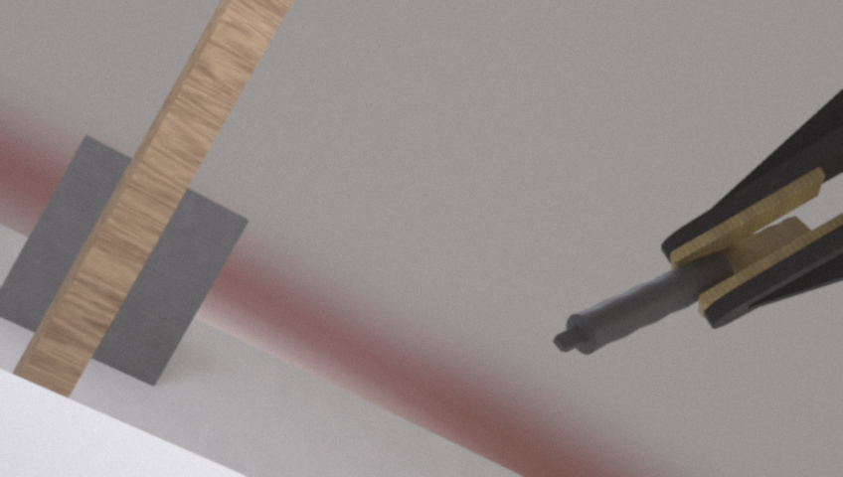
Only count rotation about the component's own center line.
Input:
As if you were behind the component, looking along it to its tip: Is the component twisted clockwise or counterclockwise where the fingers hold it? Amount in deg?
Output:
Clockwise, 12 degrees

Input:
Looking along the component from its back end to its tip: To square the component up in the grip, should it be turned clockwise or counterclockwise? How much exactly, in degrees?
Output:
Counterclockwise, 12 degrees
